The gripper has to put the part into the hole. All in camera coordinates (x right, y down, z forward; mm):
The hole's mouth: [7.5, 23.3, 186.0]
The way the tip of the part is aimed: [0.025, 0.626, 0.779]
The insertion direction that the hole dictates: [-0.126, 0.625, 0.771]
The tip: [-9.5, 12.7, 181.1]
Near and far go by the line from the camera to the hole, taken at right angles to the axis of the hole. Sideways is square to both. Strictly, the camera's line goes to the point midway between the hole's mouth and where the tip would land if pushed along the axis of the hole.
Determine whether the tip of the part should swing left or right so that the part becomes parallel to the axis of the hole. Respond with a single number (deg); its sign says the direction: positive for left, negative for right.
8
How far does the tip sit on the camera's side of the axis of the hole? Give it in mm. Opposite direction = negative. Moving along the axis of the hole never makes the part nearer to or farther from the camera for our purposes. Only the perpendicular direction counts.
-2
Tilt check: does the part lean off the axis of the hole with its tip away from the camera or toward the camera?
Away
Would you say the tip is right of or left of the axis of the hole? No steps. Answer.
Left
